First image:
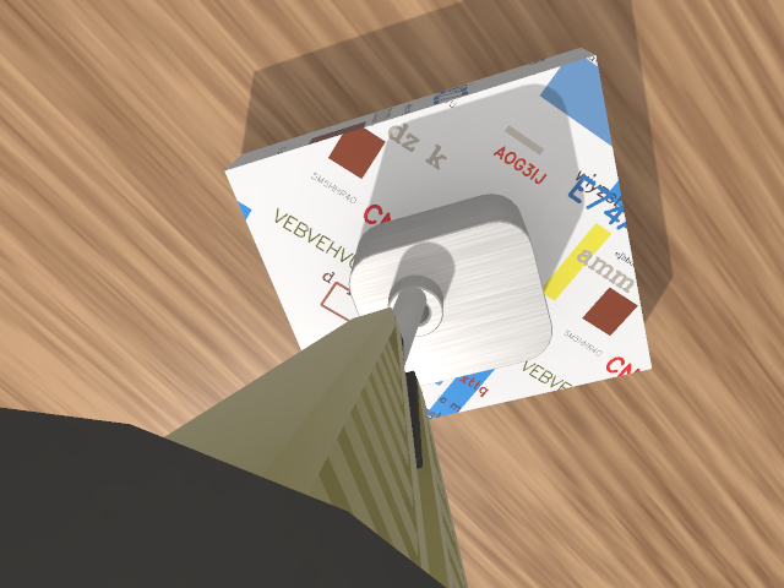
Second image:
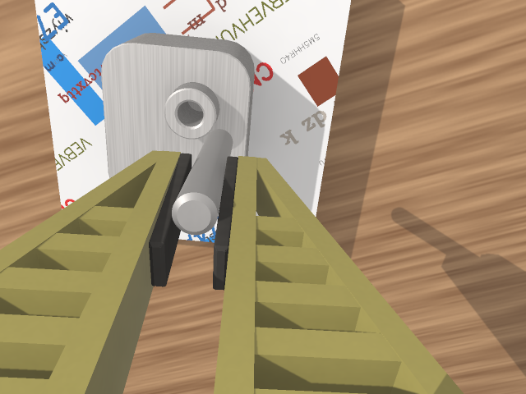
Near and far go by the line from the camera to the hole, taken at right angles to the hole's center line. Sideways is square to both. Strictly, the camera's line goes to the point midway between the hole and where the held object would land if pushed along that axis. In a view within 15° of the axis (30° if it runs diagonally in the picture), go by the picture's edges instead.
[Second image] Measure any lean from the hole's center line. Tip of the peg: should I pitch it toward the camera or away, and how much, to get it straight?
Toward, 8.4°

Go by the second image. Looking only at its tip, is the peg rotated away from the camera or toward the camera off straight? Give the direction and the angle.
Away from the camera, 8.4°

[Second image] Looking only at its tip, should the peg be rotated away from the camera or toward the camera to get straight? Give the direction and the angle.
Toward the camera, 8.4°

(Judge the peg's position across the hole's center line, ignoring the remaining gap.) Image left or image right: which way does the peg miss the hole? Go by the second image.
Image right

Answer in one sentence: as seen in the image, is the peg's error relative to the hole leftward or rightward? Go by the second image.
Its error is rightward.
